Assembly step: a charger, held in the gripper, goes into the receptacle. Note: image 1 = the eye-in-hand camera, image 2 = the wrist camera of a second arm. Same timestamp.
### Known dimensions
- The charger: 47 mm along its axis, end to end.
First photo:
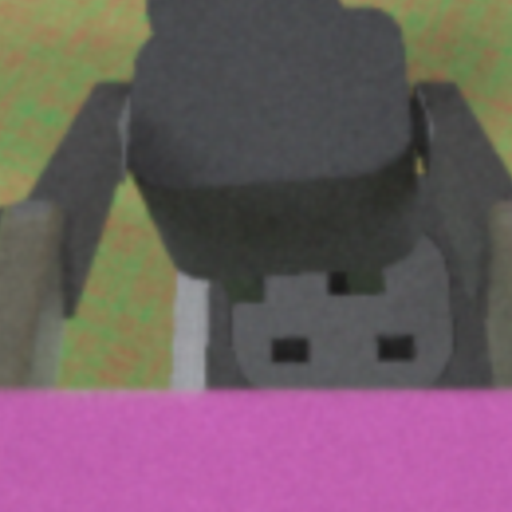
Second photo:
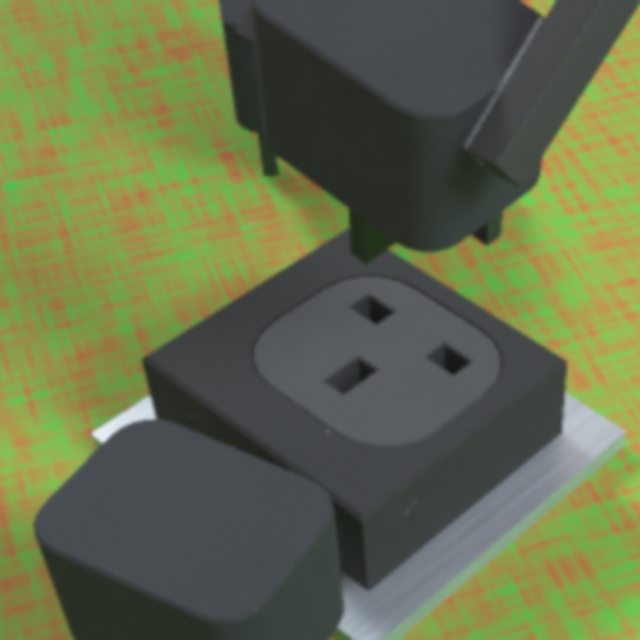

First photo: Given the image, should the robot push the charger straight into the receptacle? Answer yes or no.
No. Tilt the charger's rear end 6 degrees to the right and 3 degrees nearer to the camera, pivoting on its bottom. Move the charger 6.1 mm to the right and 2.7 mm further from the camera. Then guide it straight in.
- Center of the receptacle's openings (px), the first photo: [341, 306]
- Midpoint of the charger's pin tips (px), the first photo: [307, 245]
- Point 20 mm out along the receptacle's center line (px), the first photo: [340, 264]
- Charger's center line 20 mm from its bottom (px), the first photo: [291, 187]
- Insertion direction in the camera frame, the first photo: [0.06, 0.55, 0.84]
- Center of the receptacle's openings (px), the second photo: [377, 356]
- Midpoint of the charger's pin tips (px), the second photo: [402, 229]
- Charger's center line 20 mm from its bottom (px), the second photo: [402, 145]
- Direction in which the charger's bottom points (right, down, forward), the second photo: [-0.09, 0.55, 0.83]
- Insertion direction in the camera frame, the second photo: [-0.05, 0.64, 0.77]
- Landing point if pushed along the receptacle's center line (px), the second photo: [408, 363]
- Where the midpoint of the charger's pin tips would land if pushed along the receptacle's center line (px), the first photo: [312, 319]

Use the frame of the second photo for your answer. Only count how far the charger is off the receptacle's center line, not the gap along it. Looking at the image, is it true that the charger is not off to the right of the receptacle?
No
